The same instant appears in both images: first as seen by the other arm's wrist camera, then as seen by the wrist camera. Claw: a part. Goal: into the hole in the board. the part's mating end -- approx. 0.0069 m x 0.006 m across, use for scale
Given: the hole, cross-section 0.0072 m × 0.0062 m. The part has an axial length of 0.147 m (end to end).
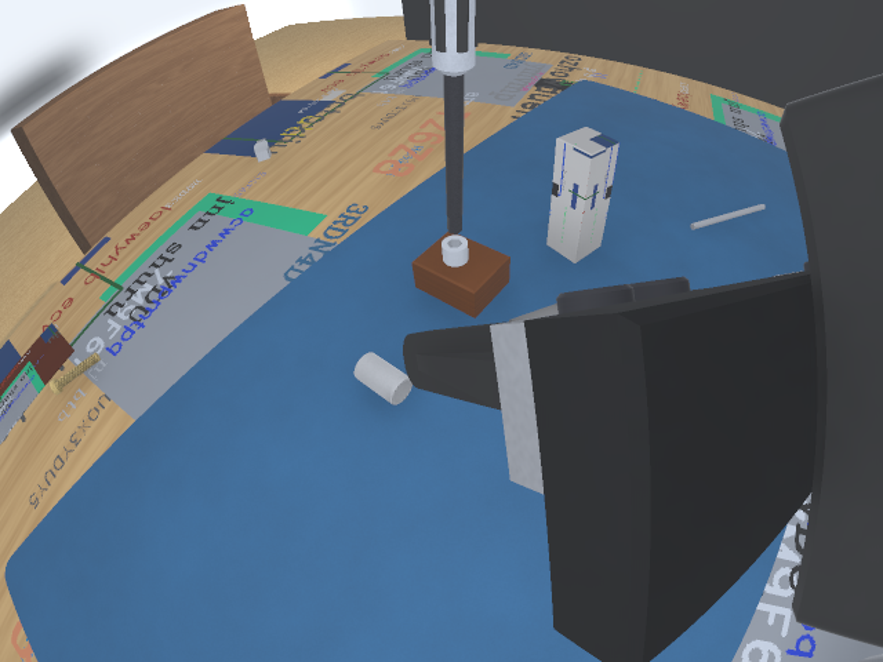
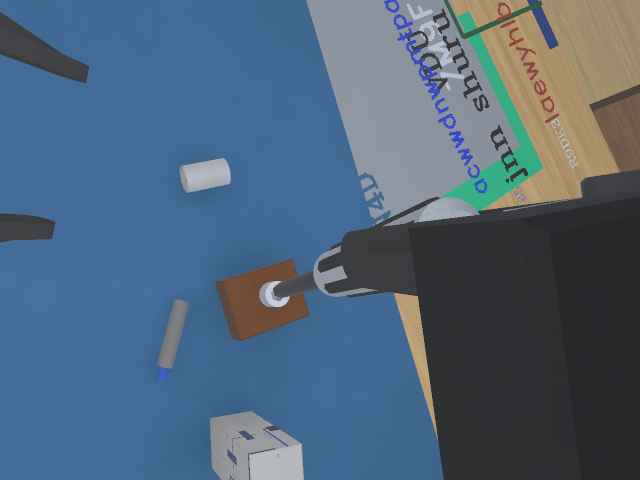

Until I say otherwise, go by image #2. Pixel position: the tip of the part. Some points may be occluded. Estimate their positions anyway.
(280, 290)

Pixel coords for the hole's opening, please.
(277, 293)

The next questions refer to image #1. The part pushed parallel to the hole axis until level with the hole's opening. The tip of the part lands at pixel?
(455, 247)

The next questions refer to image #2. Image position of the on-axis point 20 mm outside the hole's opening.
(293, 292)

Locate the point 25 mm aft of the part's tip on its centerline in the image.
(292, 286)

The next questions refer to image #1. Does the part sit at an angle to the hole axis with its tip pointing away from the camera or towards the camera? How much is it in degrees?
8 degrees away

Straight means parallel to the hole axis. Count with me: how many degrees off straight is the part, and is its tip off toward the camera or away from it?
8 degrees, away from the camera.

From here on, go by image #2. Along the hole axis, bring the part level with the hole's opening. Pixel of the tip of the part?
(272, 291)

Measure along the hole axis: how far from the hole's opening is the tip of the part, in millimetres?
10 mm

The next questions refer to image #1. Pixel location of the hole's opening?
(454, 243)

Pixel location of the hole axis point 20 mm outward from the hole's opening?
(452, 208)

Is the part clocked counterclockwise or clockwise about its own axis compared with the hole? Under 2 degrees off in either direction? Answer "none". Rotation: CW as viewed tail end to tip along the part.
clockwise

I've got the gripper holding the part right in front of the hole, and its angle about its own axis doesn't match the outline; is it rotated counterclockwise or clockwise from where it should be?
It's rotated 6° clockwise from where it should be.

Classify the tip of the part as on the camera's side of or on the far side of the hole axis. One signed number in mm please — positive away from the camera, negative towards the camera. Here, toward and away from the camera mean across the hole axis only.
-3

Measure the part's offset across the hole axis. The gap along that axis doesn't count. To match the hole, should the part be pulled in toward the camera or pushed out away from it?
Pushed out

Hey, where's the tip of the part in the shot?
(454, 229)

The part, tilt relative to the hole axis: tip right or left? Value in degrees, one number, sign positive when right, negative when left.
-3

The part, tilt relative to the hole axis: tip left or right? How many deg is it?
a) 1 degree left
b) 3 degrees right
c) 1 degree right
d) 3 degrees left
d

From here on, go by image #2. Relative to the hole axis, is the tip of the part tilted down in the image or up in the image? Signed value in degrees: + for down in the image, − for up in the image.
3

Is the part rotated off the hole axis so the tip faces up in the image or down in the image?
down
